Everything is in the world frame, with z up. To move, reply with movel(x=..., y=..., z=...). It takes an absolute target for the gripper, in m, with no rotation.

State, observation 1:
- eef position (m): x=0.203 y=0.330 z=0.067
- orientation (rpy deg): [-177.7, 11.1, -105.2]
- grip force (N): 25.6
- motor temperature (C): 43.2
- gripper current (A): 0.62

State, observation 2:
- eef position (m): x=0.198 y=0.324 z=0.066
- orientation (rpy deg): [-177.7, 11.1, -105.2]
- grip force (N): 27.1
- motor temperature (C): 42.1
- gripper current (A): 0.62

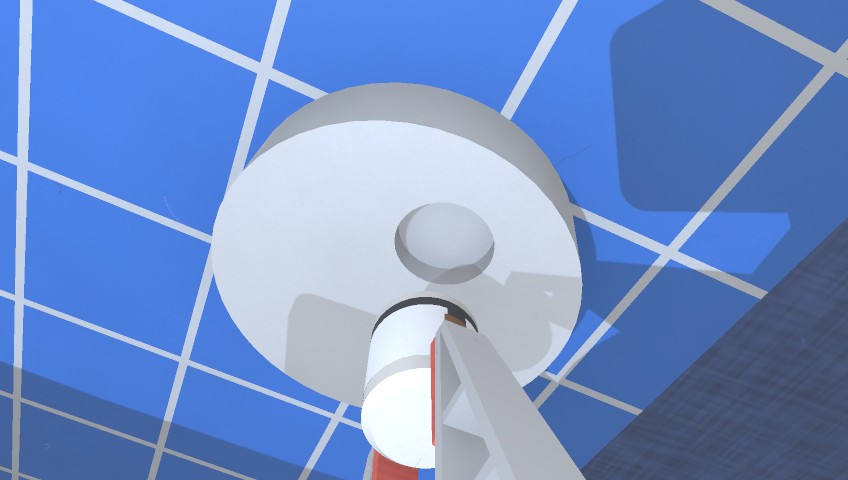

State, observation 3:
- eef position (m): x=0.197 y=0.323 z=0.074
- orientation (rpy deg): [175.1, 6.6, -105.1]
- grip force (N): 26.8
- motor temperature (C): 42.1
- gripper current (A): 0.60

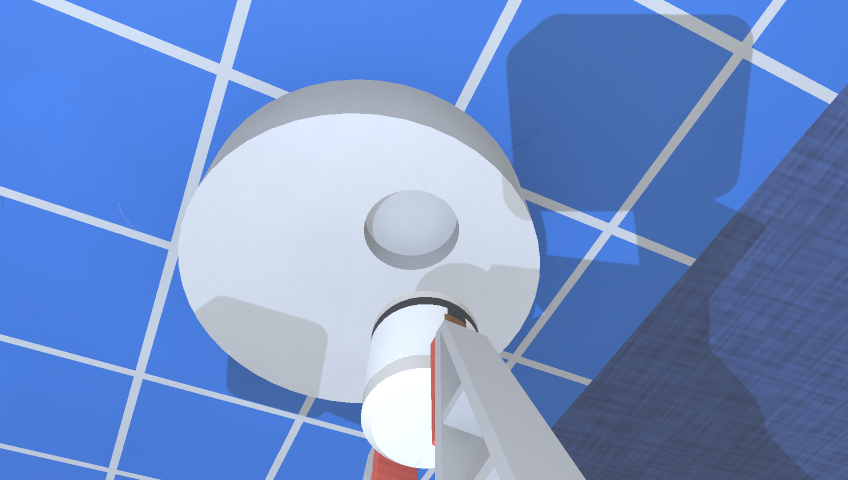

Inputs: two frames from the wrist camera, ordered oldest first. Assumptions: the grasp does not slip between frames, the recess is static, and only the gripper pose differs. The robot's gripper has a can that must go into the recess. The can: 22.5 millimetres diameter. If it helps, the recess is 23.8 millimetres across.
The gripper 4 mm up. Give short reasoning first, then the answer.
Now at x=0.197 y=0.323 z=0.074
Move by x=0.000 y=0.000 z=0.004
x: 0.197 + 0.000 = 0.197
y: 0.323 + 0.000 = 0.323
z: 0.074 + 0.004 = 0.078
Answer: movel(x=0.197, y=0.323, z=0.078)
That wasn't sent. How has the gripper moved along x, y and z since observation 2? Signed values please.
x=-0.001 y=-0.001 z=0.008
